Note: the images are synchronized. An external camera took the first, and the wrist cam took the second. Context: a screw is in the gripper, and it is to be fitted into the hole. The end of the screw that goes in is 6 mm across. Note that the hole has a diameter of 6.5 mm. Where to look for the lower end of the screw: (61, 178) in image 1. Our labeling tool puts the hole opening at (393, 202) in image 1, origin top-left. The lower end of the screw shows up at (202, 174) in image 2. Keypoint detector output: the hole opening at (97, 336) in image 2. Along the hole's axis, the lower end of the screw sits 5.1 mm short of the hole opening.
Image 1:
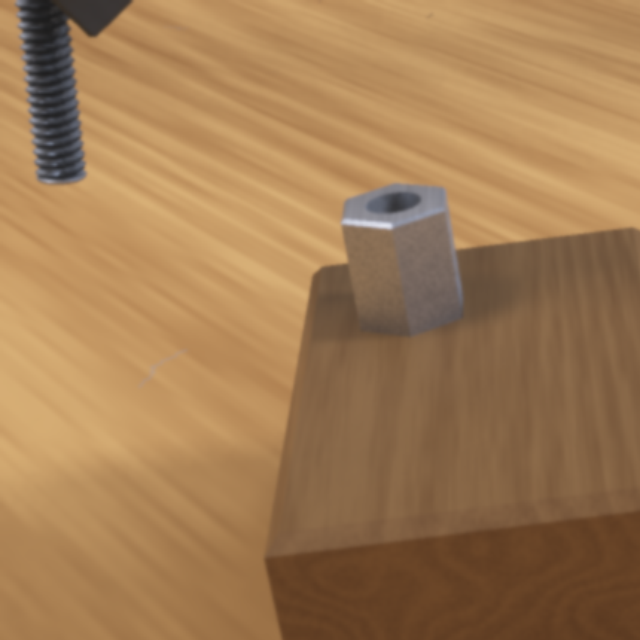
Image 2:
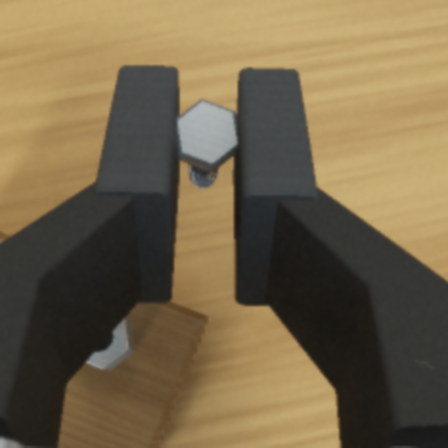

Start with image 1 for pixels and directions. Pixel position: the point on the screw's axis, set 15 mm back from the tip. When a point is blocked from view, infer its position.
(47, 51)
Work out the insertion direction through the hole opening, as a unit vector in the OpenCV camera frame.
[0.11, 0.87, 0.47]
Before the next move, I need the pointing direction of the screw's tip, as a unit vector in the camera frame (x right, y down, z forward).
[0.00, 0.91, 0.42]
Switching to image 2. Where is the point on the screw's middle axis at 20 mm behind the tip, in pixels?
(204, 157)
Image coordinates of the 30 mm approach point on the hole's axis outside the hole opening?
(71, 327)
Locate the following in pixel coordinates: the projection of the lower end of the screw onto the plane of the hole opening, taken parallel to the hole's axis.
(202, 181)
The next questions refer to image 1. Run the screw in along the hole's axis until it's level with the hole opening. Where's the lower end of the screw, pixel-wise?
(72, 219)
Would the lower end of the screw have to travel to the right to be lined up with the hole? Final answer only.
Yes
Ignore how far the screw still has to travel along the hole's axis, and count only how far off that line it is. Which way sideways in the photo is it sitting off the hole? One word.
left
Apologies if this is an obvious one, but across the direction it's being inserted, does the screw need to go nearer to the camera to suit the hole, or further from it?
nearer
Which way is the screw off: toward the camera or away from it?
Away from the camera, 15 mm.
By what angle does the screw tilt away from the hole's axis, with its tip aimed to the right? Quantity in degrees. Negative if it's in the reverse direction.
-7.0
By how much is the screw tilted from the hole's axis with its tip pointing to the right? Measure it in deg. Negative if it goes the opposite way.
-7.0
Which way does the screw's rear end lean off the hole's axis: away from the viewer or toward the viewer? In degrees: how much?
2.2° away
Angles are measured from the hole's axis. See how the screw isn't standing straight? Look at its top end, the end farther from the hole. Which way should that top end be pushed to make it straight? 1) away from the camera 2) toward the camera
2
